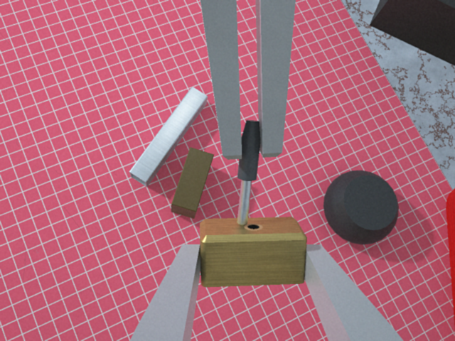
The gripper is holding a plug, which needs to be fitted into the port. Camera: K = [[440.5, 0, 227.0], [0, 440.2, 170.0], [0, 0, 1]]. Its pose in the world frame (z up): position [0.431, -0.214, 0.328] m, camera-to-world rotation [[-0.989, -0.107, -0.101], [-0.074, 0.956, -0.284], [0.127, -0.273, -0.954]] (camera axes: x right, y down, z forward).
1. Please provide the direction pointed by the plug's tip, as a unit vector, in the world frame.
[-0.04, 0.88, -0.47]
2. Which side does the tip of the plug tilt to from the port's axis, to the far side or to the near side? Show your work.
If it were straight, the plug would be seen about 67° from end-on
It's seen about 72° from end-on
Its back end leans 72 - 67 = 5° to the far side, so its tip points to the near side
Answer: near side
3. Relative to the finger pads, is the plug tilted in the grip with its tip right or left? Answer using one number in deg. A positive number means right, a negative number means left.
-8
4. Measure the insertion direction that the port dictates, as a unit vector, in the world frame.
[-0.12, 0.84, -0.52]
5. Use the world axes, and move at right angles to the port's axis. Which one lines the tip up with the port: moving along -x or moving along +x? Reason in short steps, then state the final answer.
Move right ≈ 4.3 mm, along [-0.99, -0.04, 0.17]
Move to the far side ≈ -1.6 mm, along [-0.12, -0.54, -0.84]
x: 4.3 × -0.99 + -1.6 × -0.12 = -4.1 mm
Answer: -x
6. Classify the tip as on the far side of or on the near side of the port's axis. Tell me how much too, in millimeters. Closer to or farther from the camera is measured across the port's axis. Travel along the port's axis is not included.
far side, 1.6 mm
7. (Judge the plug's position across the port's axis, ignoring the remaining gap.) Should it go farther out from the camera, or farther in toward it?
Farther in toward the camera, 1.6 mm.
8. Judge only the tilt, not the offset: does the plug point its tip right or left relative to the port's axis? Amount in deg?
left, 5°
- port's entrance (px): (253, 227)
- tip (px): (242, 224)
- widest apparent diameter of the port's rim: 12 px
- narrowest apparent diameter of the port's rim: 5 px
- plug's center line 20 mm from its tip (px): (247, 173)
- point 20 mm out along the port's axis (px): (254, 176)
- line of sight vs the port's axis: 67°
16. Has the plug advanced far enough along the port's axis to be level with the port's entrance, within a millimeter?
yes
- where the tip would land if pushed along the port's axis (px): (242, 225)
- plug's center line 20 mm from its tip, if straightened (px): (243, 174)
